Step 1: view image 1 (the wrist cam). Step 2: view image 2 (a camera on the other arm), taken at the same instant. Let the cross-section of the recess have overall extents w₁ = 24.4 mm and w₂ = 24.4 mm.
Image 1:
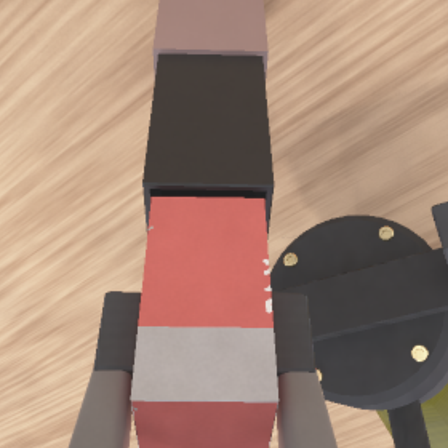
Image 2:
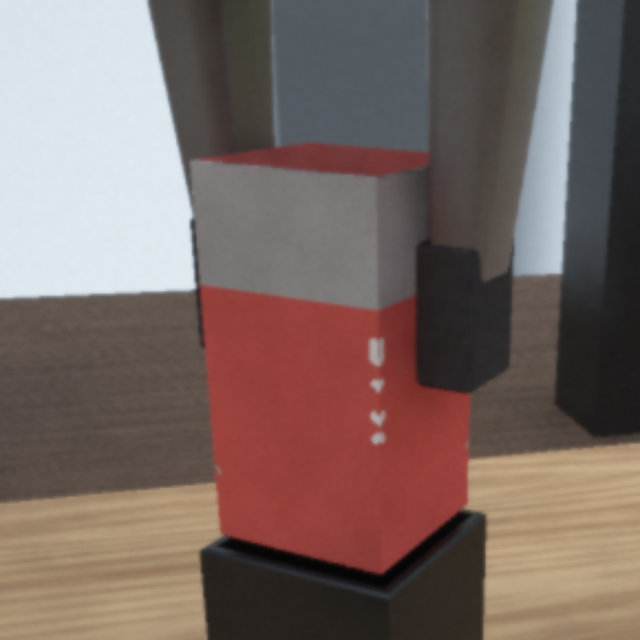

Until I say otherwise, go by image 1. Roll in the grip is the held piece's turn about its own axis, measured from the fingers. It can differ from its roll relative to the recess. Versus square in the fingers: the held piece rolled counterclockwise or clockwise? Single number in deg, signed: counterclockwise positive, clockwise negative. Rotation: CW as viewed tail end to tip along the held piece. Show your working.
Across its tip, its midline runs from [154, 233] to [260, 234]
Square in the fingers, that would run from [154, 233] to [260, 234]
So it's rolled about 0°
Answer: 0
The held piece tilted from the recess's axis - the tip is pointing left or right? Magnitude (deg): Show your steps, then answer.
Tip at [207, 234]
30 mm back along its center line: [205, 354]
If it were straight, that would be at [205, 354]
The difference has a component of 0.1 px right
At about 5.34 px/mm, that's 0.1 / 5.34 = 0.0 mm
Its tail end leans asin(0.0 / 30) = 0° that way
Answer: 0°
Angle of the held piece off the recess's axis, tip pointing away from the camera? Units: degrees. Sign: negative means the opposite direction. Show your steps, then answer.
If it were straight, the held piece would be seen about 49° from end-on
It's seen about 49° from end-on
Its tail end leans 49 - 49 = 0°
Answer: 0
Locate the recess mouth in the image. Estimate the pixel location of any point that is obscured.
[207, 229]
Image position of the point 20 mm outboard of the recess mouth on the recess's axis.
[206, 303]
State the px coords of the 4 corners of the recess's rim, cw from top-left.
[149, 189], [266, 191], [258, 264], [155, 262]
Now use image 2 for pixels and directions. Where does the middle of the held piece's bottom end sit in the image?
[348, 519]
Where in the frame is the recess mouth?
[349, 529]
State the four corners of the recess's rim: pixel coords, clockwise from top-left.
[215, 546], [320, 481], [472, 514], [384, 588]
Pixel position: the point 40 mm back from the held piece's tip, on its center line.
[339, 204]
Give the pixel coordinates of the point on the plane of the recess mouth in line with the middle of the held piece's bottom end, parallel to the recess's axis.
[348, 529]
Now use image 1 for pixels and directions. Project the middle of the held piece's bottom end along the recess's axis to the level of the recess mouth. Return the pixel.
[207, 229]
